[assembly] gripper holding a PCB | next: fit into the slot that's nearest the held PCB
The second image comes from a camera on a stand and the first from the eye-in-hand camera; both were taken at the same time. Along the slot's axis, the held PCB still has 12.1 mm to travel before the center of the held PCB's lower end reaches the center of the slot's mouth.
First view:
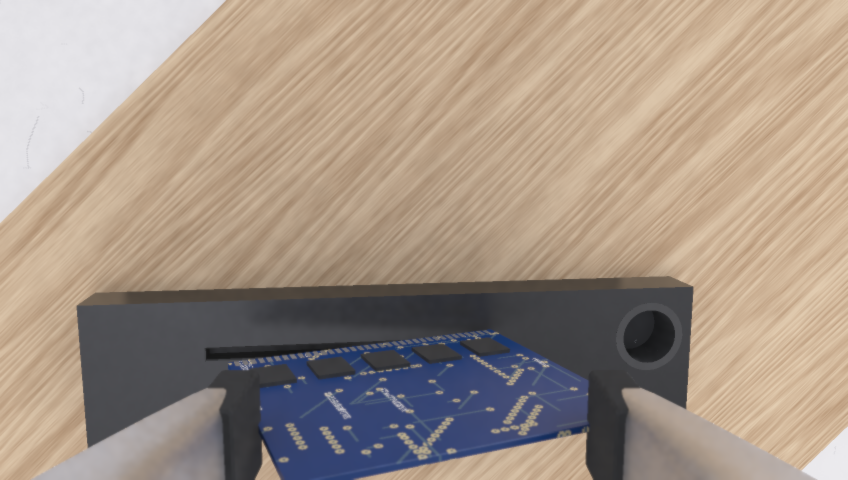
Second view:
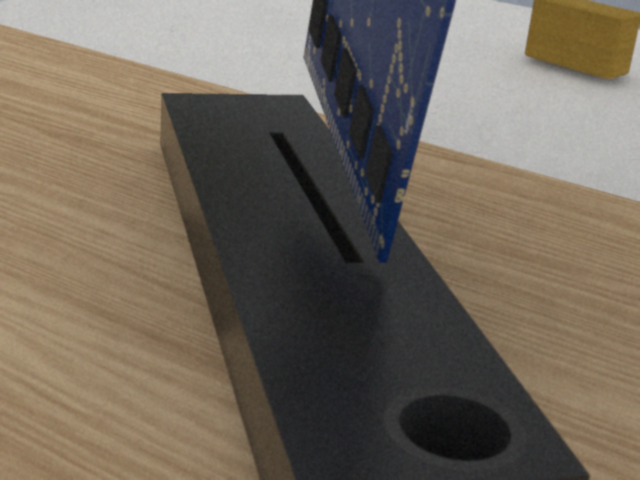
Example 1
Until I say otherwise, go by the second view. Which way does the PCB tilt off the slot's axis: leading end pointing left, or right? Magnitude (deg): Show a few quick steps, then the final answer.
Leading end at [339, 148]
30 mm back along its center line: [365, 25]
If it were straight, that would be at [353, 9]
The difference has a component of 11.9 px right
At about 4.97 px/mm, that's 11.9 / 4.97 = 2.4 mm
Its rear end leans asin(2.4 / 30) = 5° that way, so its leading end points left
Answer: Left, 5°

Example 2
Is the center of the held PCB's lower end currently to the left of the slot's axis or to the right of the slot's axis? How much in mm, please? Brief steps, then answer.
Leading end at [339, 148], slot at [309, 187]
Gap along the axis ≈ 12.1 mm
Pushed straight in, it lands at [334, 199]
Its miss has a component of 26.0 px right
Scale that way ≈ 4.46 px/mm
Offset = 26.0 / 4.46 = 5.8 mm
Answer: Right, 5.8 mm

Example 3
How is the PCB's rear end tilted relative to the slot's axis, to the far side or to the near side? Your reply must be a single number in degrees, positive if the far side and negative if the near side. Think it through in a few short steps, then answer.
If it were straight, the PCB would be seen about 71° from end-on
It's seen about 56° from end-on
Its rear end leans 71 - 56 = 15° to the near side, so its leading end points to the far side
Answer: -15

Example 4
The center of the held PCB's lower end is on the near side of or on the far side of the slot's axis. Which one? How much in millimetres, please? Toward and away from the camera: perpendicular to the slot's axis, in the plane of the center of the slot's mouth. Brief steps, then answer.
The second view: leading end at [339, 148], slot at [309, 187]
The first view: leading end at [369, 347], slot at [342, 349]
Let g be the gap along the axis, d the offset away from the second view's camera, and s the offset to the right in the second view
s ≈ 5.8 mm
In the second view it looks 9.1 mm out along the axis: 0.93 g + 0.37 d - 0.01 s = 9.1
In the first view it looks 7.2 mm across the axis (right is positive): -0.95 d + 0.31 s = 7.2
Solving: g = 12.1 mm, d = -5.7 mm
Answer: Near side, 5.7 mm

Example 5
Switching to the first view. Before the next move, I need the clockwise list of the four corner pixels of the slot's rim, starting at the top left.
[205, 348], [472, 338], [472, 349], [206, 360]

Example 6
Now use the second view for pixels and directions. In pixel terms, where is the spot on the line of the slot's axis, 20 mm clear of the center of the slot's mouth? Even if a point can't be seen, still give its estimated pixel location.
[317, 103]

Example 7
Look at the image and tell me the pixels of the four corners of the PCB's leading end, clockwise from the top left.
[304, 61], [310, 61], [384, 257], [376, 258]

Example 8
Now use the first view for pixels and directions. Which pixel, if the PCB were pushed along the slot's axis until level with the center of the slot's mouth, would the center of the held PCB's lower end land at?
[366, 334]

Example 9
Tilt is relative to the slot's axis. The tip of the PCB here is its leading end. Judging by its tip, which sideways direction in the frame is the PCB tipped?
Left

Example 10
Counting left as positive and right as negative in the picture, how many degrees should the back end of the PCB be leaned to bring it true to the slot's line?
16°
